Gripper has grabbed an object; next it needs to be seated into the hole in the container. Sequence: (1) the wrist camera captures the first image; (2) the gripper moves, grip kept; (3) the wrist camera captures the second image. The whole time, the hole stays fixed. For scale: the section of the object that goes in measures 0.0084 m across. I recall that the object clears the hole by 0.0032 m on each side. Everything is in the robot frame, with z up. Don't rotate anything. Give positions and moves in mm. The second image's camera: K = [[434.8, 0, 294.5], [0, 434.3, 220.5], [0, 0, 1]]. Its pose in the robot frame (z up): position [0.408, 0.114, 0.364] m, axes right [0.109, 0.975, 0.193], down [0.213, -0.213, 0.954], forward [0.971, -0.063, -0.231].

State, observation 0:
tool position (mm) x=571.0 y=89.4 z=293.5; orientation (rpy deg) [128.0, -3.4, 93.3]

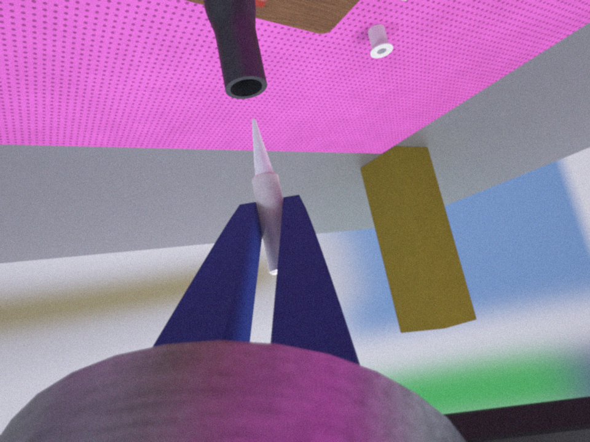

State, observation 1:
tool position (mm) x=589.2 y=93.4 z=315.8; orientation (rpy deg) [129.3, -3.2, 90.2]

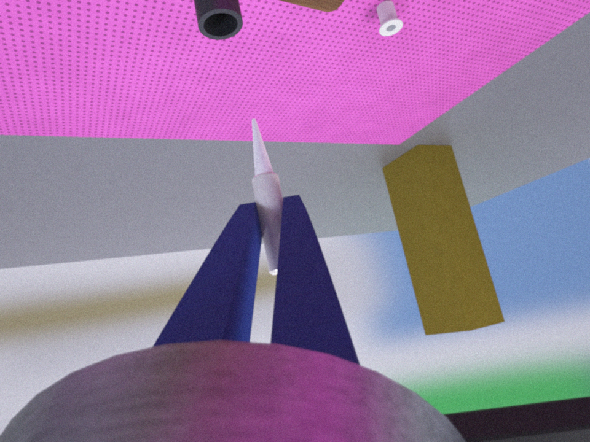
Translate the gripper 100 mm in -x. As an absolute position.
x=489.2 y=93.4 z=315.8
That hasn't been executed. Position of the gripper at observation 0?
x=571.0 y=89.4 z=293.5
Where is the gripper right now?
x=589.2 y=93.4 z=315.8
